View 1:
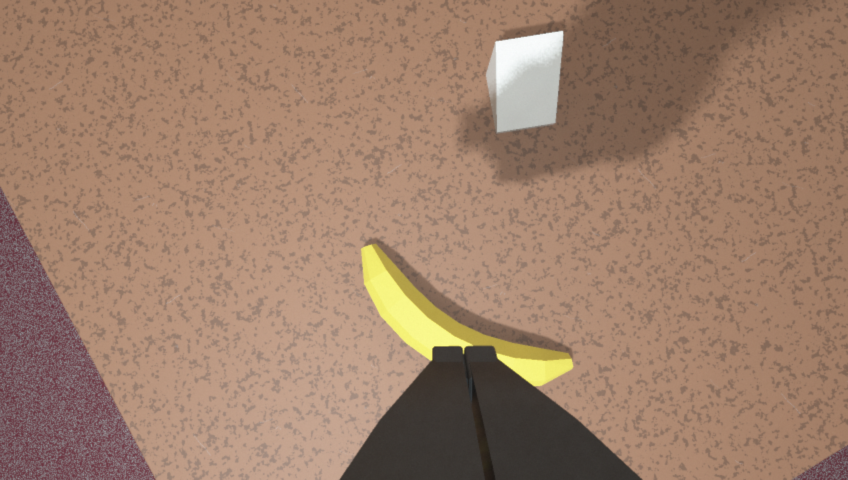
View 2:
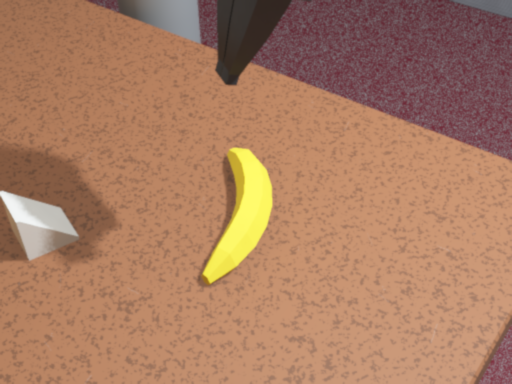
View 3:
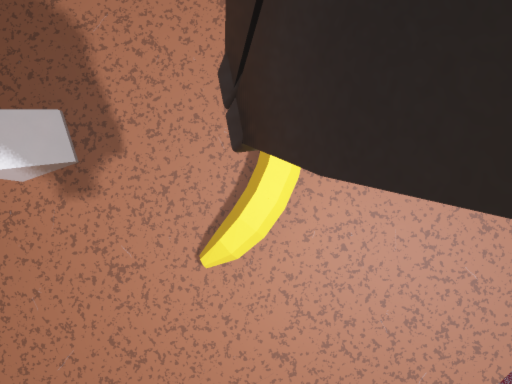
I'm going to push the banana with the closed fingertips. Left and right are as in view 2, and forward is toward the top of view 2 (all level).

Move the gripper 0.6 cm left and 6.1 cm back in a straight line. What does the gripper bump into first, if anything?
Nothing
